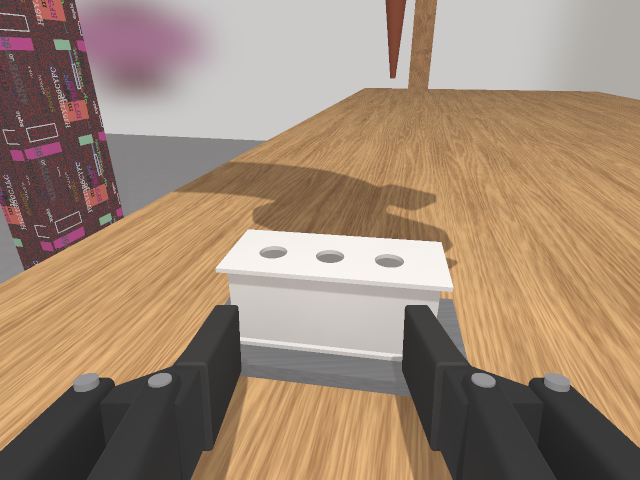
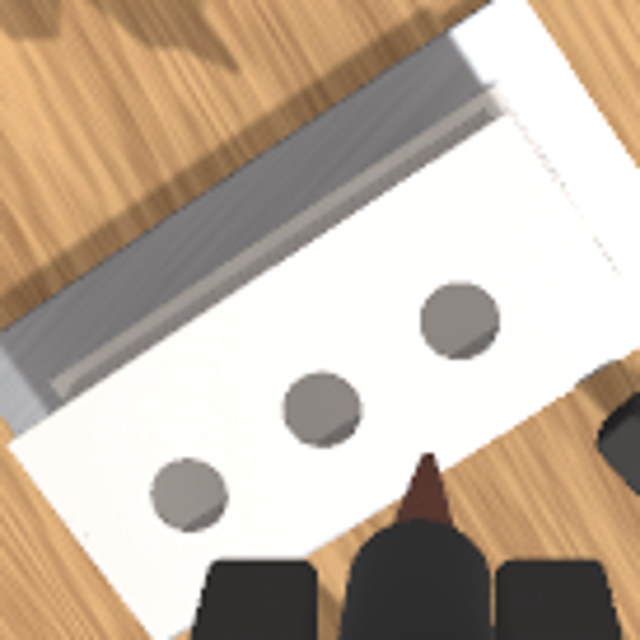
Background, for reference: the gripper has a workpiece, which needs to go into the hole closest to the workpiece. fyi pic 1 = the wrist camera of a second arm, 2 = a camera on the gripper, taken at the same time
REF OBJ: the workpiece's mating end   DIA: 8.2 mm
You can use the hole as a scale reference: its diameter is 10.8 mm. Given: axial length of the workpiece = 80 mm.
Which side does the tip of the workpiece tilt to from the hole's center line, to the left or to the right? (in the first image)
right

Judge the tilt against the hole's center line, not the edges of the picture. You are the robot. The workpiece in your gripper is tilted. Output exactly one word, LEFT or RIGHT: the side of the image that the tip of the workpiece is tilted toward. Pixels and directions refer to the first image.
RIGHT

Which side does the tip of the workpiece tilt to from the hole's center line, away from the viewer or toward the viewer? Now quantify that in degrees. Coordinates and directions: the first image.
toward, 1 deg

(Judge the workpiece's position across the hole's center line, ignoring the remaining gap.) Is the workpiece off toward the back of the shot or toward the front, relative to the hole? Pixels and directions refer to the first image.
Toward the back

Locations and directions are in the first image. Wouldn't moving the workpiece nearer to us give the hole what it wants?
Yes
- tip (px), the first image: (392, 78)
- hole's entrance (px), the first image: (389, 260)
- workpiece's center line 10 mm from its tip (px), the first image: (394, 43)
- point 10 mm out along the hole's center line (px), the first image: (391, 236)
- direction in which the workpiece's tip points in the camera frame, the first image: [0.03, 0.91, 0.41]
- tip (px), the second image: (428, 460)
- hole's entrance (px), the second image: (459, 321)
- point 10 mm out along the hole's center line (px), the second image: (462, 340)
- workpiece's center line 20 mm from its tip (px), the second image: (423, 532)
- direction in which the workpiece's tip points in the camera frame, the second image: [0.03, -0.22, 0.98]
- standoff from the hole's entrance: 0.0629 m
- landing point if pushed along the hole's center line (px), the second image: (422, 311)
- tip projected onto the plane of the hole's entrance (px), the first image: (380, 255)

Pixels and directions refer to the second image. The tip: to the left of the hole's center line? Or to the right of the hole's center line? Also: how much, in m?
left, 0.0050 m
